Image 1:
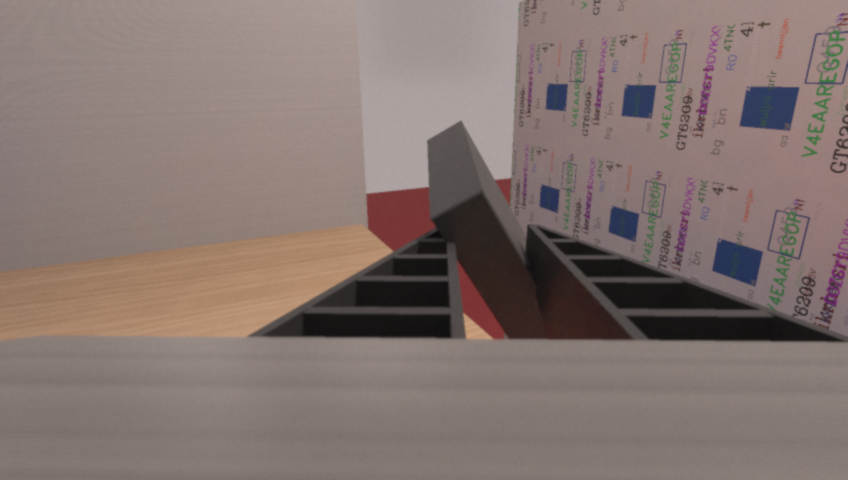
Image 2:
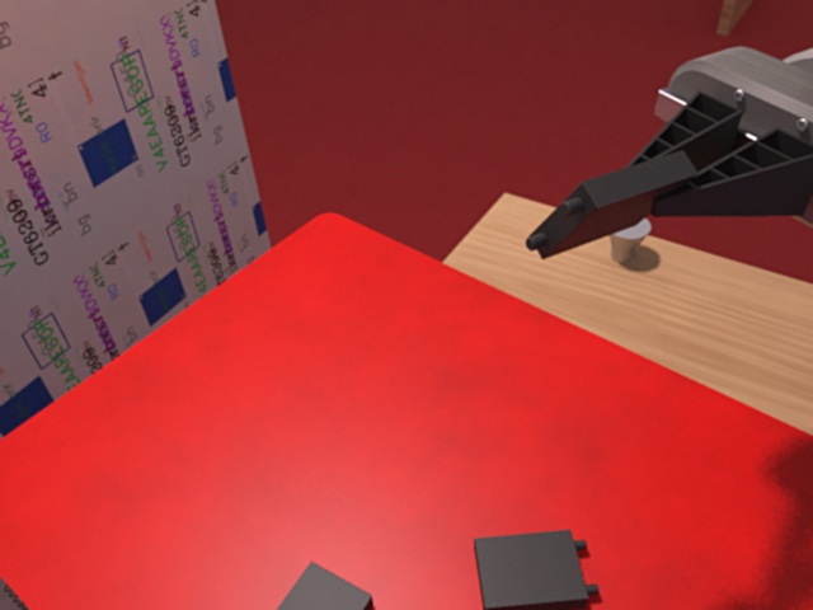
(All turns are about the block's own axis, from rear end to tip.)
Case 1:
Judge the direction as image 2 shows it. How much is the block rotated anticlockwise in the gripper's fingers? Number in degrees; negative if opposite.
-30
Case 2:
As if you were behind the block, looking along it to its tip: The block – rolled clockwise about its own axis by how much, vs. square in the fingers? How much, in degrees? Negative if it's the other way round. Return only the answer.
-30
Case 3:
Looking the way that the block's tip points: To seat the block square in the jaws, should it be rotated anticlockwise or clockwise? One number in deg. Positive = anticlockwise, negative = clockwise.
-30
